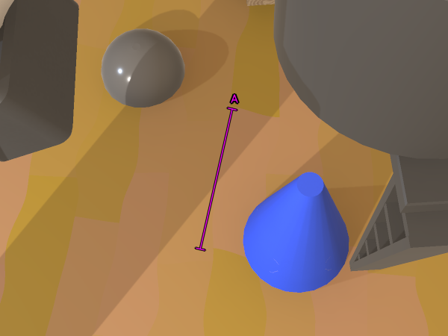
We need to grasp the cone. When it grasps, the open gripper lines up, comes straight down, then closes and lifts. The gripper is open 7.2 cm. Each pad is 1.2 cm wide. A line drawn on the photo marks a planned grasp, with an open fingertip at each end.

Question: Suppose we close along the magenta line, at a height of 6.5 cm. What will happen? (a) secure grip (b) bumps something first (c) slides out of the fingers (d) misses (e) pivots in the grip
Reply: d
